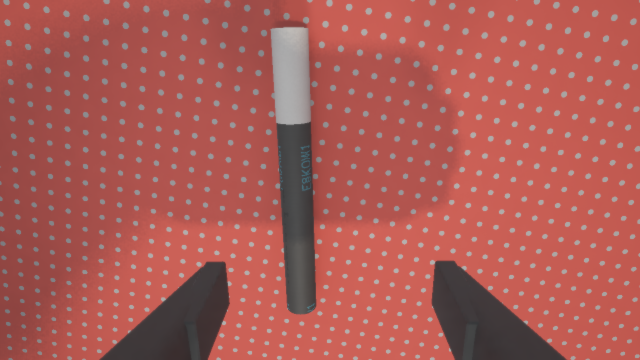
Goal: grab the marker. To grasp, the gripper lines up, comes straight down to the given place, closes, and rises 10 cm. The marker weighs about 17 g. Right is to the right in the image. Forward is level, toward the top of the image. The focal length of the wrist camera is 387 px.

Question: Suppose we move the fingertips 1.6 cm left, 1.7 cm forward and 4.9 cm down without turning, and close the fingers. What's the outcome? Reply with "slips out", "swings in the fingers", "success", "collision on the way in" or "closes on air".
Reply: closes on air
